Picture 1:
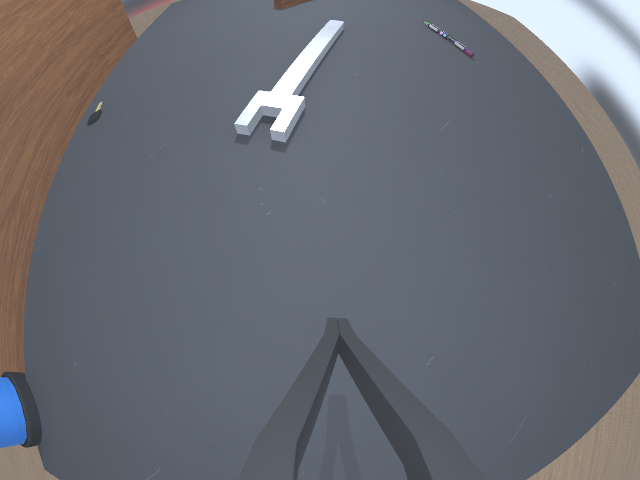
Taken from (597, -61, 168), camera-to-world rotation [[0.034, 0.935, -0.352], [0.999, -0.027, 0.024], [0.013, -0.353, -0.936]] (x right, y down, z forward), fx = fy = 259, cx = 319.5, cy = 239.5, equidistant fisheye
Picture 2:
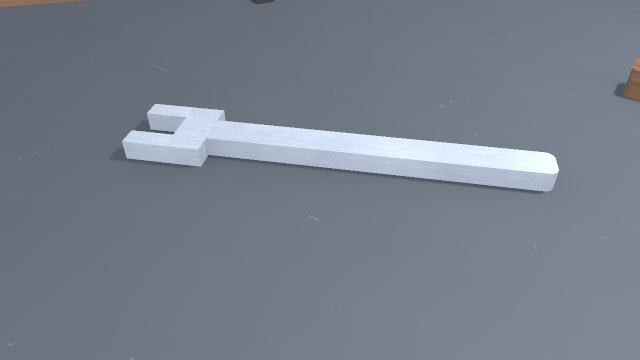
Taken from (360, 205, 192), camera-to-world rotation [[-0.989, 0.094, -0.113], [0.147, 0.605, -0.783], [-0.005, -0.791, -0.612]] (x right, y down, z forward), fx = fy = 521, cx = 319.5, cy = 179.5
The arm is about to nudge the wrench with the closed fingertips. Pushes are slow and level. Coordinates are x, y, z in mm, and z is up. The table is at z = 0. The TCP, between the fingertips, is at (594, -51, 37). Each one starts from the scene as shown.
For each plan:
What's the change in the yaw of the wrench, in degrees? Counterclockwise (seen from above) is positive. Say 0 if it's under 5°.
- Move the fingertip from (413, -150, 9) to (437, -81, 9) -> 18
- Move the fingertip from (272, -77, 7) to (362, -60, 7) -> 0
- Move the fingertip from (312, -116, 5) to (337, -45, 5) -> 18
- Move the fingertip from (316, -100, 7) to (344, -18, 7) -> 24
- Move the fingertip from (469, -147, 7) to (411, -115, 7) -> 0
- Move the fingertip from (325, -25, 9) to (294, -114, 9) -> 27
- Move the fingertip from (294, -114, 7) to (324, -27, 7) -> -24
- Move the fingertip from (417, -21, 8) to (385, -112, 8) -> -19
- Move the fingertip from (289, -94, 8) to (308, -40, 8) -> -18
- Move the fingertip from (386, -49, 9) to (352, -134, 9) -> -27
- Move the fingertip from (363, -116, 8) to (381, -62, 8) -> 16
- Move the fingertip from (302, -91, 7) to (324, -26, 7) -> -24
